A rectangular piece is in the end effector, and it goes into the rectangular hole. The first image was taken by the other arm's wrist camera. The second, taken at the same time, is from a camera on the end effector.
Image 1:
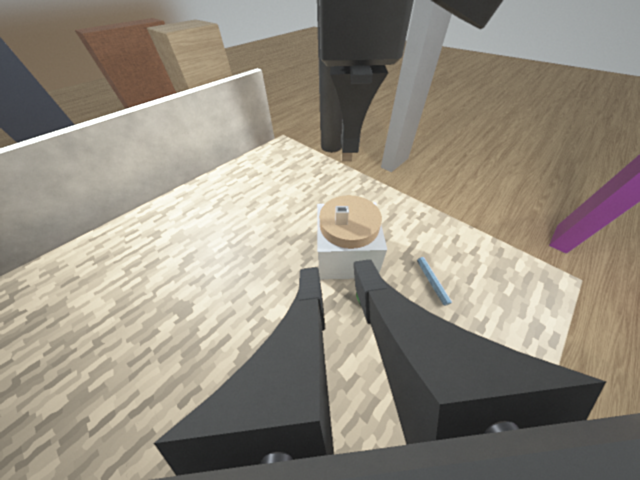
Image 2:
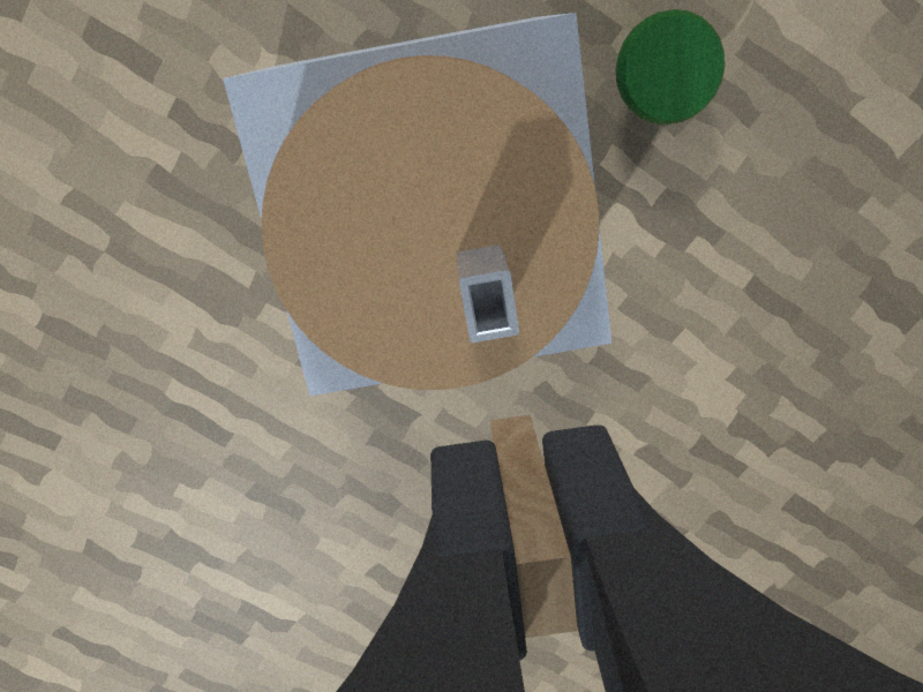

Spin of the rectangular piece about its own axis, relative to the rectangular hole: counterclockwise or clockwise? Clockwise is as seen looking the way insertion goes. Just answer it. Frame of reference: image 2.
Clockwise
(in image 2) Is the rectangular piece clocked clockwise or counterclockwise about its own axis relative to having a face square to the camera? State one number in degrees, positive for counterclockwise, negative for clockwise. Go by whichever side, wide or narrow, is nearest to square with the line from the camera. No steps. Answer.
-5
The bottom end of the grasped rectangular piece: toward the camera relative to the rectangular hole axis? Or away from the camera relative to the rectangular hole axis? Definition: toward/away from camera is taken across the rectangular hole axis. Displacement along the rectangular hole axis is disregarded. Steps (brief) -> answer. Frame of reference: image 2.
Image 2: tip at [513, 447], rectangular hole at [489, 307]
Image 1: tip at [346, 159], rectangular hole at [342, 209]
Let g be the gap along the axis, d the offset away from image 2's camera, and s the offset to the right in image 2
s ≈ -1.3 mm
In image 2 it looks 24.1 mm out along the axis: 0.33 g + 0.94 d + 0.01 s = 24.1
In image 1 it looks 56.8 mm out along the axis: 0.72 g - 0.11 d - 0.68 s = 56.8
Solving: g = 77.4 mm, d = -1.5 mm
Answer: Toward
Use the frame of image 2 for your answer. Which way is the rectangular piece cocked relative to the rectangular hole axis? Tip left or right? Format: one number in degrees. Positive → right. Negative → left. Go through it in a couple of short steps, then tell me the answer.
Tip at [513, 447]
30 mm back along its center line: [537, 556]
If it were straight, that would be at [535, 556]
The difference has a component of 1.9 px right
At about 7.44 px/mm, that's 1.9 / 7.44 = 0.3 mm
Its rear end leans asin(0.3 / 30) = 1° that way, so its tip points left
Answer: -1
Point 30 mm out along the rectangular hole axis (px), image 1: [343, 192]
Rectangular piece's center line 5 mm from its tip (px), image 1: [346, 155]
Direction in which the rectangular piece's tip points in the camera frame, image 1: [0.03, 0.62, 0.79]
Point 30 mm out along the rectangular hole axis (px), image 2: [499, 350]
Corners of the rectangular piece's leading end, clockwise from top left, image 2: [489, 420], [530, 414], [536, 474], [497, 479]
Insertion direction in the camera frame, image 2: [-0.04, -0.38, 0.92]
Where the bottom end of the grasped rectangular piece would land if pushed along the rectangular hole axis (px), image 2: [483, 302]
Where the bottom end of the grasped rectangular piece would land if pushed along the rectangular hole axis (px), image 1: [343, 208]
